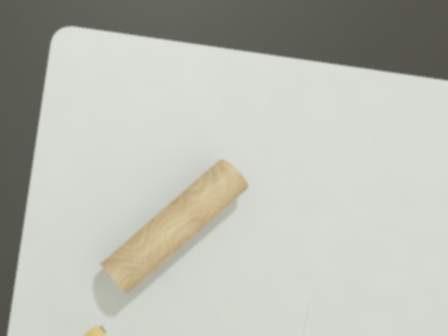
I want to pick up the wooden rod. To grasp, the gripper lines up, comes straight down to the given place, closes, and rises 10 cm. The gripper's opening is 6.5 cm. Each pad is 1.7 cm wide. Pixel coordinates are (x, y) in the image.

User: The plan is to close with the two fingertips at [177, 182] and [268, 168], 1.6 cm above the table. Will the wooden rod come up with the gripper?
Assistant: No
